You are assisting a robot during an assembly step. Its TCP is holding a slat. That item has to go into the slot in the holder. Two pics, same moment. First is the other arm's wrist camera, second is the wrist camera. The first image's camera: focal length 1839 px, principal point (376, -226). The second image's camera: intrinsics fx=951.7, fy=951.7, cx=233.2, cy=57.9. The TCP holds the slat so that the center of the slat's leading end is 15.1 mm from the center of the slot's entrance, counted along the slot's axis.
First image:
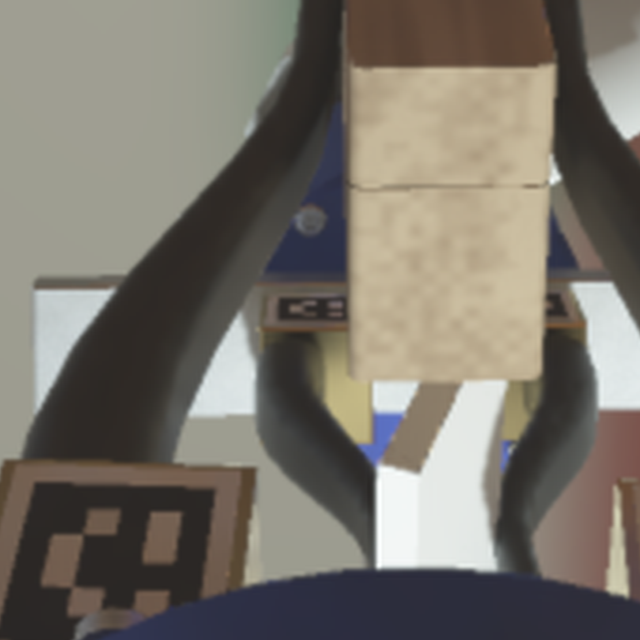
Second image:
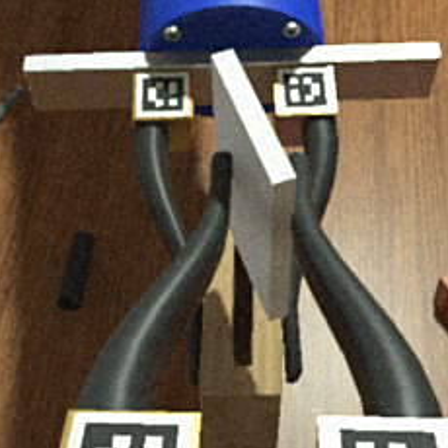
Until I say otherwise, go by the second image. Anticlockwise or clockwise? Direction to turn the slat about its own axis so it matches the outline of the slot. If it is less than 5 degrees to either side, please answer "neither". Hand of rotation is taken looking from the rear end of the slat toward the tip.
Clockwise

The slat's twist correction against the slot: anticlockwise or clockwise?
The twist correction is clockwise.

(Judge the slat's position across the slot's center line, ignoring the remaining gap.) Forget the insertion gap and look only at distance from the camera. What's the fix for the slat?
Move it toward the camera.

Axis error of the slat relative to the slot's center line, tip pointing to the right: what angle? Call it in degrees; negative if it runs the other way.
1

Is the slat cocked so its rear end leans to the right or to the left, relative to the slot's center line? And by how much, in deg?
Left, 1 degree

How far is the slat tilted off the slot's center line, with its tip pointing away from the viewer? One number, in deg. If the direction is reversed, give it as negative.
0

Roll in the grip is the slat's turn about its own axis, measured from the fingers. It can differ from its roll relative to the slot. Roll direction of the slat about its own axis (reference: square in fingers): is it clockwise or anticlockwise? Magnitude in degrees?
Anticlockwise, 22 degrees
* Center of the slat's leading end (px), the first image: (448, 367)
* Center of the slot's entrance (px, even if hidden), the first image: (432, 235)
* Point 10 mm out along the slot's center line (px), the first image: (430, 313)
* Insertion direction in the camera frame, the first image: [0.00, -0.92, -0.38]
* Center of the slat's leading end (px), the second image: (251, 257)
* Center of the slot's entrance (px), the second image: (242, 299)
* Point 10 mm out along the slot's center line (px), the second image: (242, 278)
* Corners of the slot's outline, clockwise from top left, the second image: (234, 238), (254, 239), (252, 366), (230, 365)
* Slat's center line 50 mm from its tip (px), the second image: (251, 118)
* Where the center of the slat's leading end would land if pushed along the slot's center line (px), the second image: (250, 289)
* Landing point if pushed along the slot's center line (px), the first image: (451, 249)
